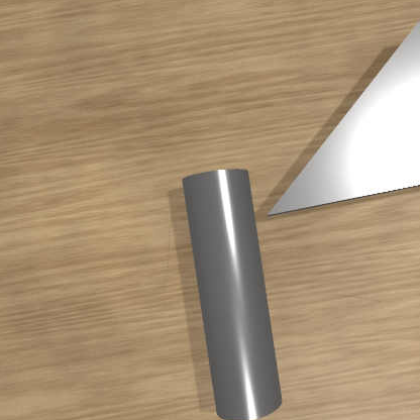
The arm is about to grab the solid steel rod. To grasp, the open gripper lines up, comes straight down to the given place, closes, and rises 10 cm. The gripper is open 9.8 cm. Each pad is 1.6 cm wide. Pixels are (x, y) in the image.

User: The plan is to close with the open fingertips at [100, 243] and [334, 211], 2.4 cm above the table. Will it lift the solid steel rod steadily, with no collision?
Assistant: No
